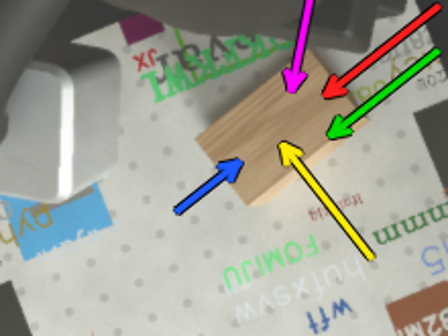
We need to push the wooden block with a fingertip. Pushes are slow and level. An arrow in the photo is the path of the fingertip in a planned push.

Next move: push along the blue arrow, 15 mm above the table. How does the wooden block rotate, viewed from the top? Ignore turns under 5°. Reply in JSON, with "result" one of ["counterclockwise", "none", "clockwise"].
{"result": "none"}
